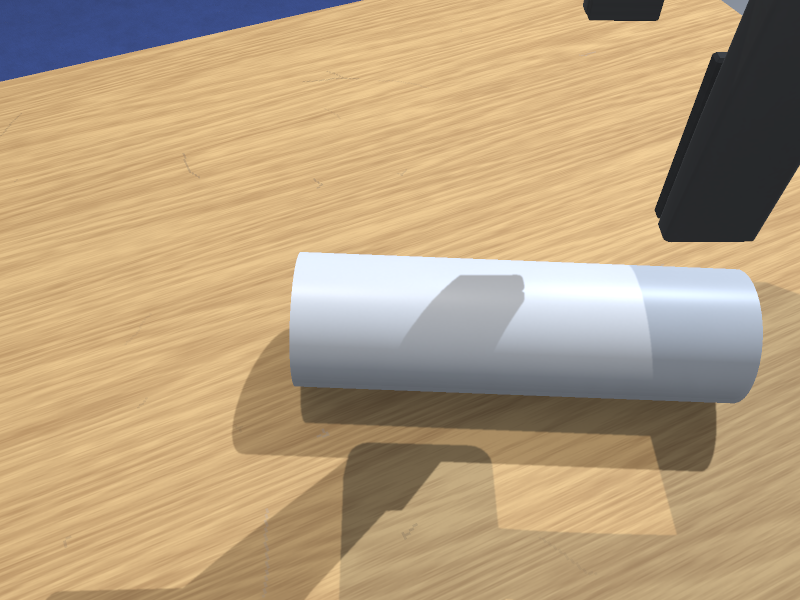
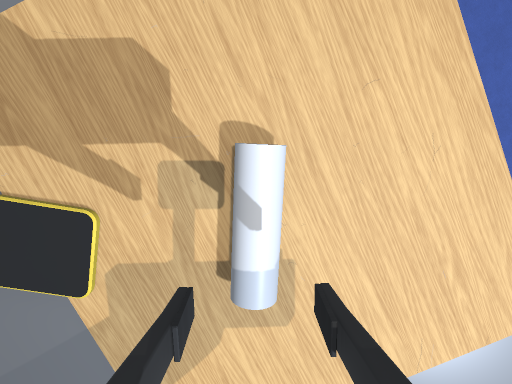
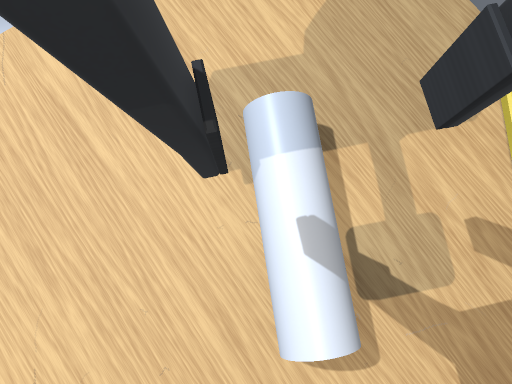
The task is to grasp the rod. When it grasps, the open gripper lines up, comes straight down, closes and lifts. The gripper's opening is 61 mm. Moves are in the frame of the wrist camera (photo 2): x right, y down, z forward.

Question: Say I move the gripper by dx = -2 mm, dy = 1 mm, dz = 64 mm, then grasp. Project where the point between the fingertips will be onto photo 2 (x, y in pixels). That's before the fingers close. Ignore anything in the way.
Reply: [251, 268]

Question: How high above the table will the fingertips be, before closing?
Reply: 32 mm

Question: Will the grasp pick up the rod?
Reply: No

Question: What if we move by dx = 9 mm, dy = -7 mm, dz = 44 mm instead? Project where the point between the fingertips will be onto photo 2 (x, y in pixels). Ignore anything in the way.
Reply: [268, 264]

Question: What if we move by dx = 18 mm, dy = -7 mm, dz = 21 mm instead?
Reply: [286, 273]
